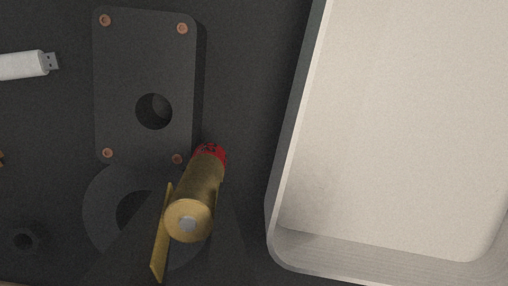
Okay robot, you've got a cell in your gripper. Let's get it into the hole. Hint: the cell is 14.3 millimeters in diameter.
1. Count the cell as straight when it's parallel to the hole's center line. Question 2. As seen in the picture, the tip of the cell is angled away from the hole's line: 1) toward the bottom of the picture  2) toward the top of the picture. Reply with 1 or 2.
2
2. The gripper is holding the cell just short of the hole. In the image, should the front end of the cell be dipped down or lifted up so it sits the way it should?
down
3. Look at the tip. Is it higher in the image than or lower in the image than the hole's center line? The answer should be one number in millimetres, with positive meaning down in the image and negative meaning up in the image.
19.5
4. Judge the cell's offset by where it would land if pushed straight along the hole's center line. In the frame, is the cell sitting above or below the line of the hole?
Below
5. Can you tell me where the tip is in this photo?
(210, 157)
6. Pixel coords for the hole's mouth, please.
(153, 111)
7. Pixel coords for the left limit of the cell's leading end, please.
(193, 158)
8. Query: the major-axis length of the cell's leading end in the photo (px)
34 px
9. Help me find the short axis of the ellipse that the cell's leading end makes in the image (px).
31 px
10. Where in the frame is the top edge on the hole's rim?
(152, 92)
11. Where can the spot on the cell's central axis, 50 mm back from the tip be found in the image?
(188, 222)
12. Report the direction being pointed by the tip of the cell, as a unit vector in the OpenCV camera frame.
[-0.01, -0.31, 0.95]
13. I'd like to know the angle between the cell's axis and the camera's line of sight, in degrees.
22°
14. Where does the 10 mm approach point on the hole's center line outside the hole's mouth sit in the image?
(146, 115)
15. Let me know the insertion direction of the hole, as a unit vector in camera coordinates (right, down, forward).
[0.00, -0.26, 0.97]
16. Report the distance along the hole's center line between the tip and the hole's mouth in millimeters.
1.5 mm
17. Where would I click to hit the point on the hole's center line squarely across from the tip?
(152, 112)
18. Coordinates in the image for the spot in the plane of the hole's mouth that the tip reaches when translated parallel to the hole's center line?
(210, 156)
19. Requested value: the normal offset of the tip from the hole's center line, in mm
30.0 mm
